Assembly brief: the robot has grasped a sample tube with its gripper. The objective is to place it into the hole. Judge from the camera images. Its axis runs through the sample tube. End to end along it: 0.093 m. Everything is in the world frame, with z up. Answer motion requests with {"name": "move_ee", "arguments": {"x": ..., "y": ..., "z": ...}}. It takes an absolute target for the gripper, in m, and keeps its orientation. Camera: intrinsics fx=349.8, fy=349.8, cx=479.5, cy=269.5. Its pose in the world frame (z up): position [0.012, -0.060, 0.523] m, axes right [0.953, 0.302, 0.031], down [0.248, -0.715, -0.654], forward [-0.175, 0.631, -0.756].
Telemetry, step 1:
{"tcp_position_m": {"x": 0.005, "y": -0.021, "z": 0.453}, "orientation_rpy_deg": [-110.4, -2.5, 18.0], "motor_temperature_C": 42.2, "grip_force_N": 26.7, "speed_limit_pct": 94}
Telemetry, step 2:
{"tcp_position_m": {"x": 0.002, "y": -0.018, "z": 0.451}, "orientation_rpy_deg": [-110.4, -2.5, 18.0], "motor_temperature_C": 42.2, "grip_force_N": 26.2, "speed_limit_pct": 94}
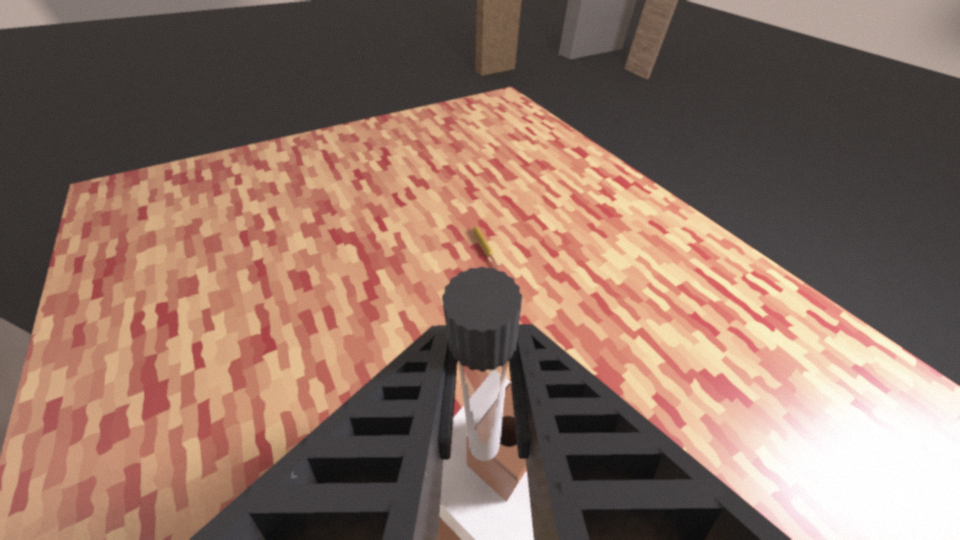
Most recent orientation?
[-110.4, -2.5, 18.0]

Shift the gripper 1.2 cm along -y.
{"name": "move_ee", "arguments": {"x": 0.002, "y": -0.030, "z": 0.451}}
